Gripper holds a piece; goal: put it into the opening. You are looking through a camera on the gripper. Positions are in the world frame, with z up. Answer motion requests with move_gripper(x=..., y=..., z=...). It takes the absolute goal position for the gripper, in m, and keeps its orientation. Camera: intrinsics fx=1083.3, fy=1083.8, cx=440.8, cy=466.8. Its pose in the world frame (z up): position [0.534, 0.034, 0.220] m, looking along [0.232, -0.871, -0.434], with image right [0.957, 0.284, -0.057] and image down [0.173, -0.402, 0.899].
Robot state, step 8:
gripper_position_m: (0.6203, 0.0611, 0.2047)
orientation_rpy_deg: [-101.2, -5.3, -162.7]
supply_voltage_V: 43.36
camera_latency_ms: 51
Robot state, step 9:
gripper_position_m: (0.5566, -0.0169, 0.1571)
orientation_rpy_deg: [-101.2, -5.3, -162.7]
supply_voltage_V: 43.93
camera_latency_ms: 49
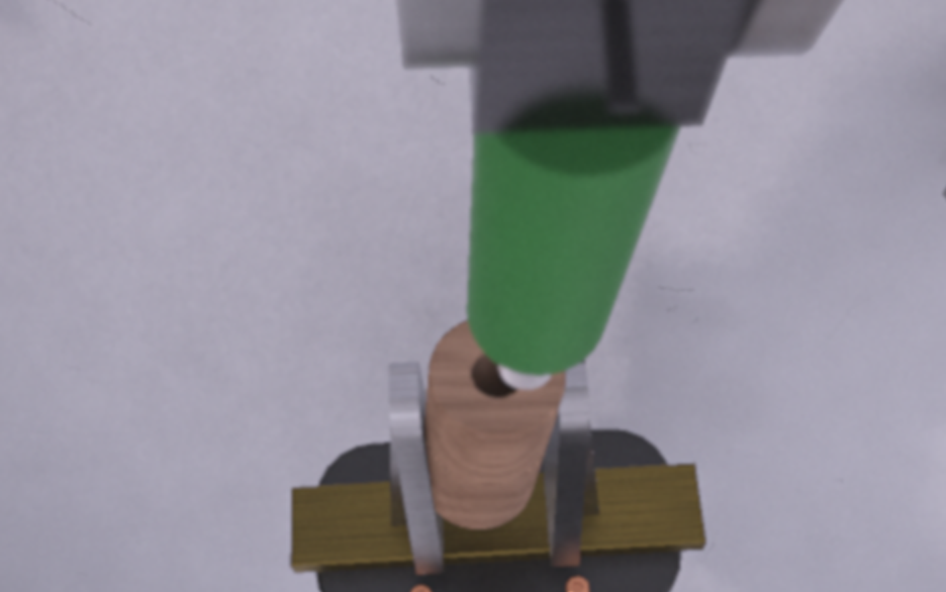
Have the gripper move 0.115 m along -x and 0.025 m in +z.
move_gripper(x=0.4416, y=-0.0169, z=0.1821)

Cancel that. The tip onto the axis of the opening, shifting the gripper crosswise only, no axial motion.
move_gripper(x=0.5547, y=-0.0168, z=0.1442)
